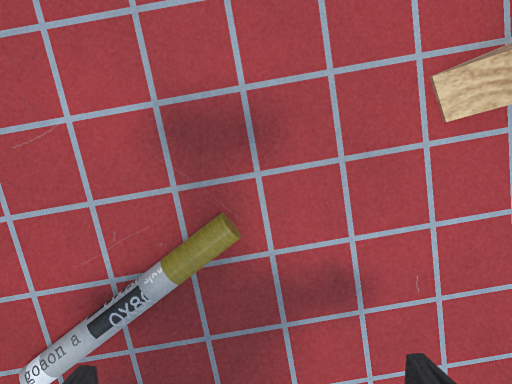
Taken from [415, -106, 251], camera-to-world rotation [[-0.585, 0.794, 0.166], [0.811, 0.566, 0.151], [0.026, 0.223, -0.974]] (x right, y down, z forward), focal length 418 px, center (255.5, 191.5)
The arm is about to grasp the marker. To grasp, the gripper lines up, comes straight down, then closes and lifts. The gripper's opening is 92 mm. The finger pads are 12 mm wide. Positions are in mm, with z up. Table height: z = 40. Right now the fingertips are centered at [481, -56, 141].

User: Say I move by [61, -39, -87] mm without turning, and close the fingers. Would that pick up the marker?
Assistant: No

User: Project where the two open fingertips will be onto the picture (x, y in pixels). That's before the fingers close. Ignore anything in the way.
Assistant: [29, 317] and [209, 311]

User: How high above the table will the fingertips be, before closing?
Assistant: 14 mm

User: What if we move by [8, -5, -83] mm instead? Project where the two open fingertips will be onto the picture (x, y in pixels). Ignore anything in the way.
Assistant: [140, 276] and [325, 270]

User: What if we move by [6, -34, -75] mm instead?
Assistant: [84, 247] and [282, 240]

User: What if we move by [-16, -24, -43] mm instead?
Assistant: [104, 245] and [342, 238]

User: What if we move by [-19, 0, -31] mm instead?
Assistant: [156, 287] and [407, 279]

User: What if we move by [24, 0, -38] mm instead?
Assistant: [99, 363] and [331, 354]
